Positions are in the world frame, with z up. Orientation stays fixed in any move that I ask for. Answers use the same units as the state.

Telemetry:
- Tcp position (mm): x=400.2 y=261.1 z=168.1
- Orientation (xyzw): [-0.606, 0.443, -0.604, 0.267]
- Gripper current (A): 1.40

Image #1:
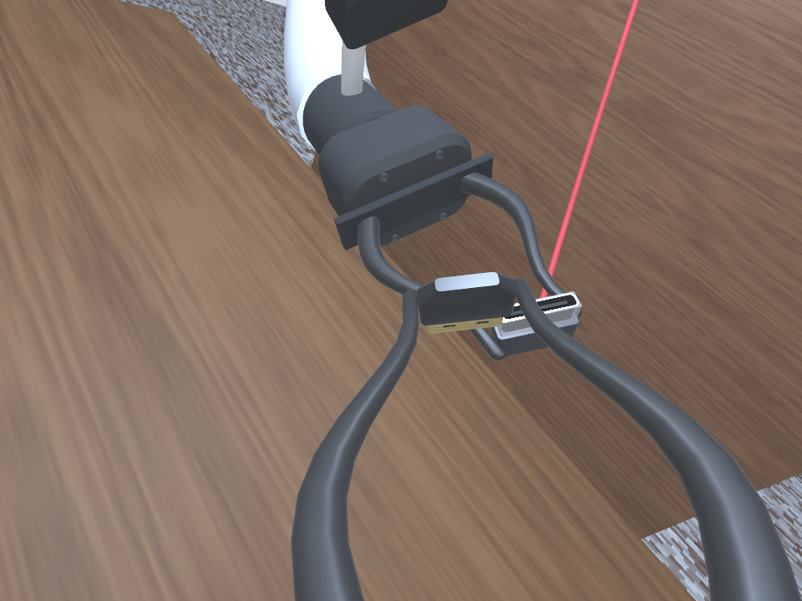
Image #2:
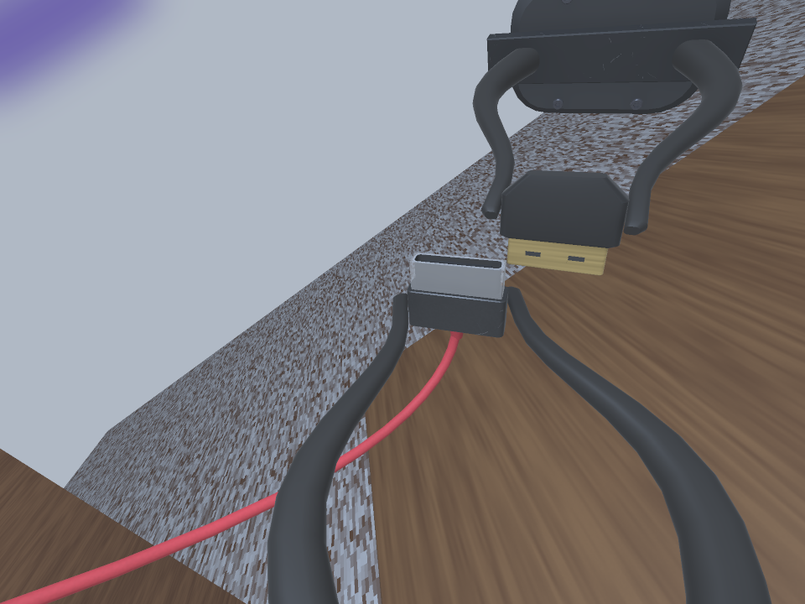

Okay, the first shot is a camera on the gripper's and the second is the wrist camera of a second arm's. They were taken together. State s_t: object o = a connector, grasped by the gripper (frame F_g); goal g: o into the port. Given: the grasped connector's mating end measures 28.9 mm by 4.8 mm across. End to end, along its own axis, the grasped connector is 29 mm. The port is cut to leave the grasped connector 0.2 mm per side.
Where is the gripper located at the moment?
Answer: x=400.2 y=261.1 z=168.1
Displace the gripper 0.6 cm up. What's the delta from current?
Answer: x=0.0 y=0.0 z=6.0
